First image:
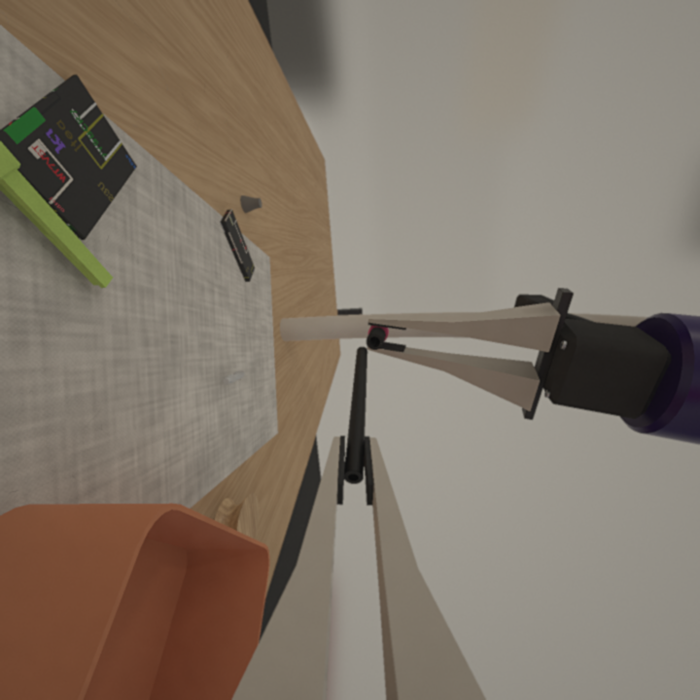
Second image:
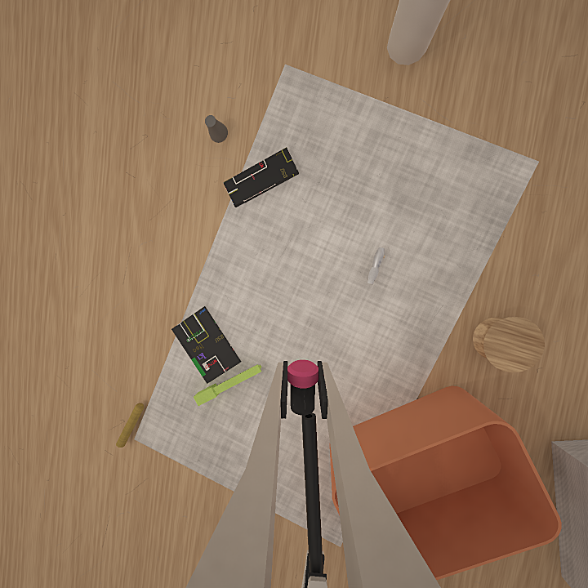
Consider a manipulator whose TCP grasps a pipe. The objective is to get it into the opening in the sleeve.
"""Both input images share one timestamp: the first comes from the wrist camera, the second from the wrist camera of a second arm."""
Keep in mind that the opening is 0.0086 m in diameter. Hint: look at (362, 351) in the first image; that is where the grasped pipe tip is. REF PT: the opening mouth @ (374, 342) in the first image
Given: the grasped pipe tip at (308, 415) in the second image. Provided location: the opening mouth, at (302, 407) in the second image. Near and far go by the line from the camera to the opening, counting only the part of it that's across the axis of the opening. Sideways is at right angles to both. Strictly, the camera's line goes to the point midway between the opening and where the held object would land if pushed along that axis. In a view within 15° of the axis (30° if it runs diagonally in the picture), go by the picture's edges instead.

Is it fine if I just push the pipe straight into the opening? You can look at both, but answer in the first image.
No. Swing the pipe's tail end 10° left, pivoting on its tip. Move the pipe 5 mm right and 6 mm toward the camera. Then push it straight in.
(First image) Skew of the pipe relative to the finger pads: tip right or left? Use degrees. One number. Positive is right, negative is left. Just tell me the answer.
3
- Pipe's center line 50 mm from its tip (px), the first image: (359, 391)
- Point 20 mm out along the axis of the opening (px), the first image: (369, 353)
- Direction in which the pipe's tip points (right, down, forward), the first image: [0.07, -0.45, 0.89]
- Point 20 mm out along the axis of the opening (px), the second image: (302, 439)
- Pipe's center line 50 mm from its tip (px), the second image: (312, 499)
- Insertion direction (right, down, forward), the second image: [0.00, -0.97, -0.23]
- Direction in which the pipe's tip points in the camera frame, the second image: [-0.05, -1.00, -0.07]
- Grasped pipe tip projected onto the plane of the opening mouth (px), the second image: (308, 398)
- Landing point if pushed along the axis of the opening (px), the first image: (365, 345)
